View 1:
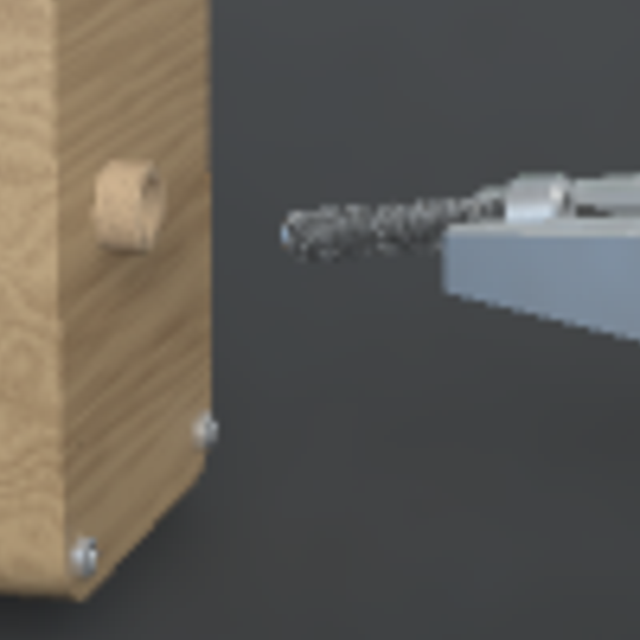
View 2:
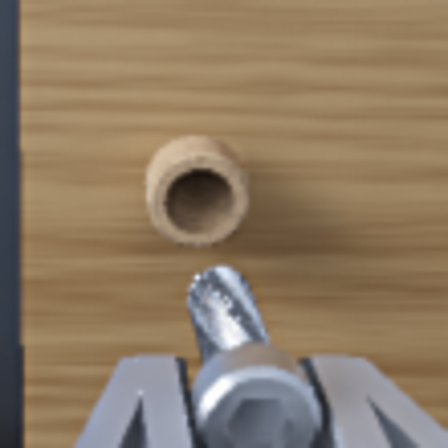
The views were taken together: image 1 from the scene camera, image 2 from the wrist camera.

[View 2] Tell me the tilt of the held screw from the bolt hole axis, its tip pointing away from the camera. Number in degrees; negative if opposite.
8
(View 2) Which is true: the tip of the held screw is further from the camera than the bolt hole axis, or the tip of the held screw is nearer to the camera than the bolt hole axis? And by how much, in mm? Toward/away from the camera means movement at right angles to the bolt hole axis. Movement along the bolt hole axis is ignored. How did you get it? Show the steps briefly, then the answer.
View 2: tip at (219, 296), bolt hole at (199, 201)
View 1: tip at (292, 237), bolt hole at (150, 208)
Let g be the gap along the axis, d the offset away from view 2's camera, and s the offset to the right in view 2
s ≈ 0.0 mm
In view 2 it looks 8.8 mm out along the axis: 0.38 g + 0.92 d = 8.8
In view 1 it looks 16.1 mm out along the axis: 0.96 g + 0.14 d + 0.25 s = 16.1
Solving: g = 16.4 mm, d = 2.8 mm
Answer: 2.8 mm further
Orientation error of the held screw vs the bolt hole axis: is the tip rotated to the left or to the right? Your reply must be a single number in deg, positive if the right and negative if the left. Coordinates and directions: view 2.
-2
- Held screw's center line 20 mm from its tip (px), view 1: (462, 223)
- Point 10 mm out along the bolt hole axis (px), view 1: (236, 212)
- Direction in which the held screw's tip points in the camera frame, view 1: [-0.98, 0.09, 0.17]
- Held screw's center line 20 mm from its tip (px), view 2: (241, 371)
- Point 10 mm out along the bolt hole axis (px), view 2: (207, 242)
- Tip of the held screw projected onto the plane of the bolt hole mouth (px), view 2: (204, 227)
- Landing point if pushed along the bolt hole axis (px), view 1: (152, 229)
